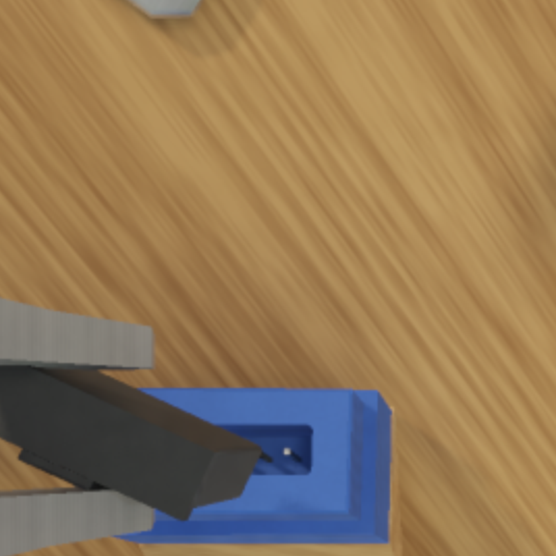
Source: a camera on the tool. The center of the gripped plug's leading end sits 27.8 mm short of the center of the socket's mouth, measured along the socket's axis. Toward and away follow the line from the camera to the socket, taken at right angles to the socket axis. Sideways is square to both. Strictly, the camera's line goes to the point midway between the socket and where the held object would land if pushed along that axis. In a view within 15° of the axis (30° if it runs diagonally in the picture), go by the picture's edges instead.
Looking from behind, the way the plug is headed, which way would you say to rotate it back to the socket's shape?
Counterclockwise.
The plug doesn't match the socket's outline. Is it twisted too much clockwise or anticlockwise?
clockwise
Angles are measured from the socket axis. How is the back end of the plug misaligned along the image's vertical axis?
Tilted down
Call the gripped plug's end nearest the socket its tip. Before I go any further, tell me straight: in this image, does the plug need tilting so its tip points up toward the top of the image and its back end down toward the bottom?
No
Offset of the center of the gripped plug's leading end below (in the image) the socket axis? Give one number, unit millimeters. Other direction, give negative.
1.8
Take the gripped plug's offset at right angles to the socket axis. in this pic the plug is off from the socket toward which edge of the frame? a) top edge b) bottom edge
b
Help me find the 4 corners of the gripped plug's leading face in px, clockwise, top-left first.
(70, 357), (264, 447), (239, 500), (45, 411)
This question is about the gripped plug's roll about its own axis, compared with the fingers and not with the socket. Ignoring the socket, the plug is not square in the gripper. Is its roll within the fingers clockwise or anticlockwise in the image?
Clockwise
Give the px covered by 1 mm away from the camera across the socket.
7.2
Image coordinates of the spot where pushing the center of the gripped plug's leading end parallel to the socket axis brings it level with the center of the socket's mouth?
(220, 463)
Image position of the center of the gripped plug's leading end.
(155, 429)
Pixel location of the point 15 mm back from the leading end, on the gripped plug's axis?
(110, 429)
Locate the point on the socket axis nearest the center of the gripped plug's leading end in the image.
(158, 412)
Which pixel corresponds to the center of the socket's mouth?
(222, 449)
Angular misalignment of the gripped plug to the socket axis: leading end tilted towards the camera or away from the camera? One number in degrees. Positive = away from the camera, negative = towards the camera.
6
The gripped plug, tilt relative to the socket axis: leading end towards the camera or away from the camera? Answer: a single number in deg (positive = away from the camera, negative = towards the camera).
6
